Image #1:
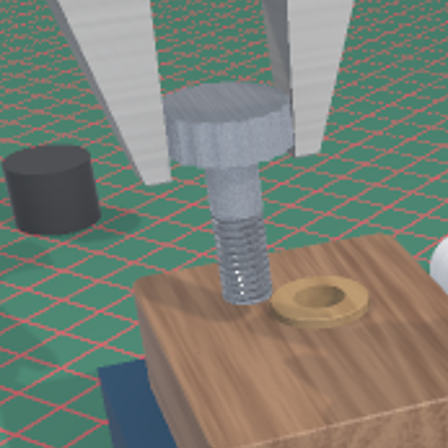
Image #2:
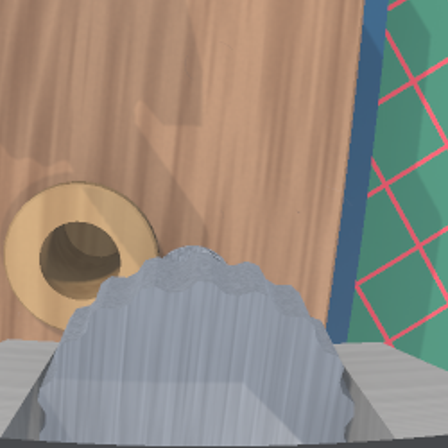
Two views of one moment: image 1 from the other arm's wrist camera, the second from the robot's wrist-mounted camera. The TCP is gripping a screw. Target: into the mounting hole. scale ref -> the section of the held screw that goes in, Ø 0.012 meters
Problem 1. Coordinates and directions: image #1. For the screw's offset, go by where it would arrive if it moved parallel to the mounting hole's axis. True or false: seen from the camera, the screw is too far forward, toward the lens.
True
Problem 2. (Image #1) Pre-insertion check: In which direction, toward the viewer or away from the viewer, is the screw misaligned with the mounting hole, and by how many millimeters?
Toward the viewer, 4 mm
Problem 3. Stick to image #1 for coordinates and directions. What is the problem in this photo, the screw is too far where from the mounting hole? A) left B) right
A
